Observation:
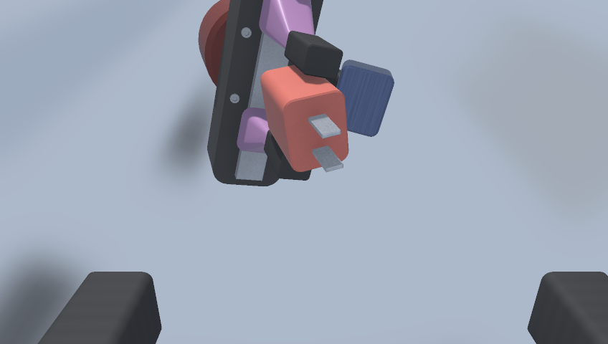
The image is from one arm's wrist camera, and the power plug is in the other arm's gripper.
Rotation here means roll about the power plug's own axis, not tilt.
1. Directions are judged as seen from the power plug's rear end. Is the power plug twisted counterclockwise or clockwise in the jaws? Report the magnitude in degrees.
Clockwise, 21°
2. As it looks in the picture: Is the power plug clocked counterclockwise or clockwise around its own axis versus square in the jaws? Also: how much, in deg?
Counterclockwise, 21°
